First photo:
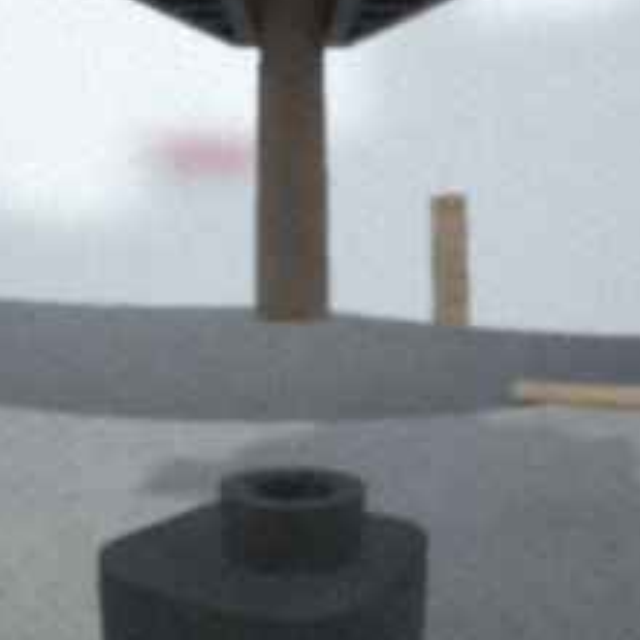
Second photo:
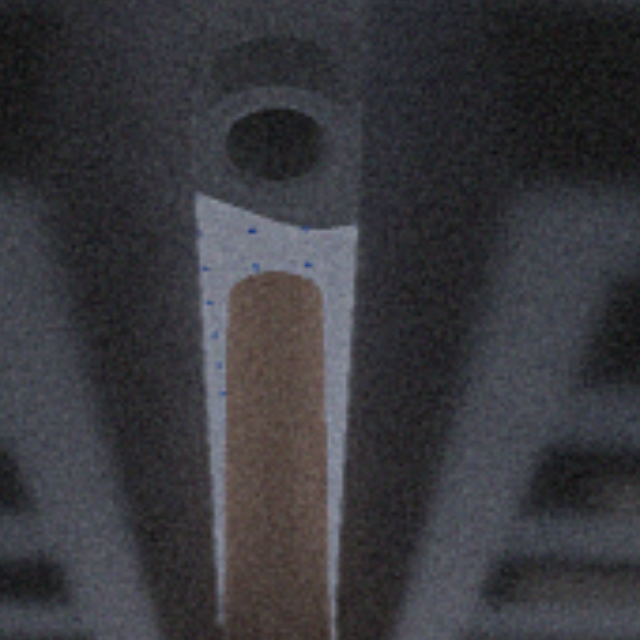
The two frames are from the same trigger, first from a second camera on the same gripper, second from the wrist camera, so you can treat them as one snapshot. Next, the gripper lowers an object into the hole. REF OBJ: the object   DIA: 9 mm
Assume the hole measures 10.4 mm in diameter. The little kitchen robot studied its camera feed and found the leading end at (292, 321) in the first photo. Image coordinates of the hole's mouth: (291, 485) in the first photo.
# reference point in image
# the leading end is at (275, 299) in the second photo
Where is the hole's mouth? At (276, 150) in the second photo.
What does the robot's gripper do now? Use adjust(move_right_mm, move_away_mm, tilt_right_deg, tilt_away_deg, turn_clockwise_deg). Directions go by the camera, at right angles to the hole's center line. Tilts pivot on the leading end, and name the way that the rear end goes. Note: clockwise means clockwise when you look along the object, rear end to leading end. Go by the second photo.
adjust(0.1, -1.1, 0, -6, 0)
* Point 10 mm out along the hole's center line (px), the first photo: (291, 407)
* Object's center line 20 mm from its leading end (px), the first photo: (291, 160)
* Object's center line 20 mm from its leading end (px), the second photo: (276, 485)
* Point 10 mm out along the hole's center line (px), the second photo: (276, 215)
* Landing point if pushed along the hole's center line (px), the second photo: (275, 157)
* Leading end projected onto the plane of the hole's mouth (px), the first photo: (292, 483)
